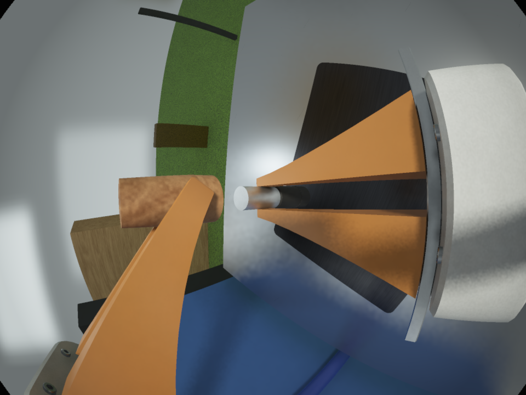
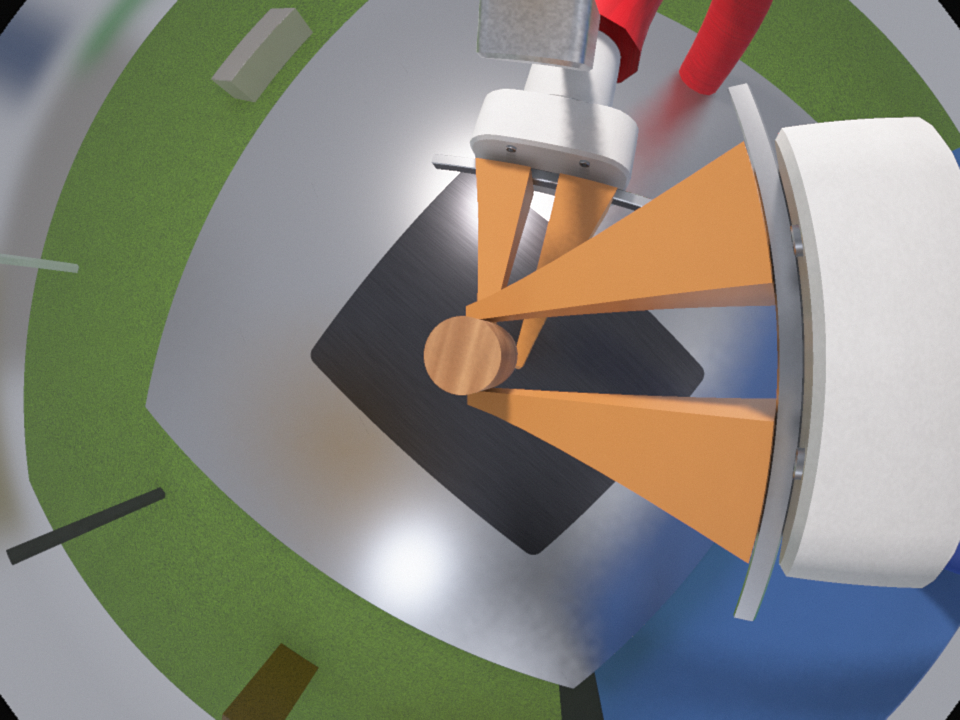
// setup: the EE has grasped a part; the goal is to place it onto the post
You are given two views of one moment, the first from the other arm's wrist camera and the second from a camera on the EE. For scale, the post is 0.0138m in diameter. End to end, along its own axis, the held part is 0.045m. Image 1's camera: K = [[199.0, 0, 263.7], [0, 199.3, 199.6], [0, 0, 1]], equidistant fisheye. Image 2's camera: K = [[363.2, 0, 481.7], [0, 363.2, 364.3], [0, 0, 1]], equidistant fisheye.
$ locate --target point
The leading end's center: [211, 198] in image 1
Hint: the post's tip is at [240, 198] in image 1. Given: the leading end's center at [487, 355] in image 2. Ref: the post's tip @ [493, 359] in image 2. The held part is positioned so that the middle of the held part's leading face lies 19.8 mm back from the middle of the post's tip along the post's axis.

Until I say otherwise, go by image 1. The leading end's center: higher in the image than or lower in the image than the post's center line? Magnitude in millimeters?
0.2 mm higher

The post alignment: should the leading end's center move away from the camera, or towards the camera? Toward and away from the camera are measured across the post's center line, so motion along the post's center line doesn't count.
away

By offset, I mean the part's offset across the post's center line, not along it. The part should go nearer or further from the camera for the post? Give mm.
Further, 2.0 mm.

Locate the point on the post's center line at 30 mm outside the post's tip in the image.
[191, 199]

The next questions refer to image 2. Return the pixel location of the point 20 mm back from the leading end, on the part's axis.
[478, 355]

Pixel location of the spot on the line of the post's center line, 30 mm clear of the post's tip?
[481, 360]

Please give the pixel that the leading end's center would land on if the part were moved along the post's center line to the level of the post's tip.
[494, 355]

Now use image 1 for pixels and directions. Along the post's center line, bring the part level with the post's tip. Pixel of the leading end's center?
[242, 197]
